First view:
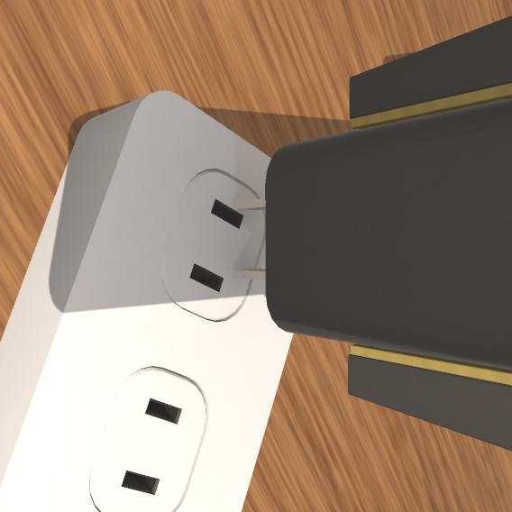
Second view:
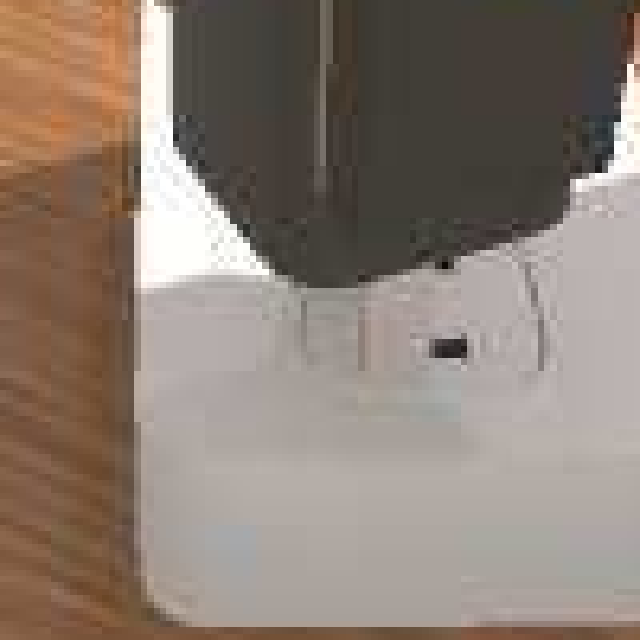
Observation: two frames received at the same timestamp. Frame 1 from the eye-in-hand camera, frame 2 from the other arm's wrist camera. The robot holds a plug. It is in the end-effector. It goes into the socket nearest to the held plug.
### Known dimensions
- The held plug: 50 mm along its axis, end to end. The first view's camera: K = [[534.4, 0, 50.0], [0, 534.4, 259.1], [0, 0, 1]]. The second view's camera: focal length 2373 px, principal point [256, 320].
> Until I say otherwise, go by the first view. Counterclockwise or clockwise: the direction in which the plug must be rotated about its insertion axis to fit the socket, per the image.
clockwise
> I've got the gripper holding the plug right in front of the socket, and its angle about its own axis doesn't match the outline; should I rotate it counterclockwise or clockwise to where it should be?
Rotate it 23° clockwise.
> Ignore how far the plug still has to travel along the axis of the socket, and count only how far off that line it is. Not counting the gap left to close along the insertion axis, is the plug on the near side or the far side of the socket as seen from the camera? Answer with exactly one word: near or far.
far
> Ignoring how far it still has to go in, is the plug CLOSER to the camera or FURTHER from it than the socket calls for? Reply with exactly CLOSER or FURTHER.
FURTHER
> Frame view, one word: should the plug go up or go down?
down
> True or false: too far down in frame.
False
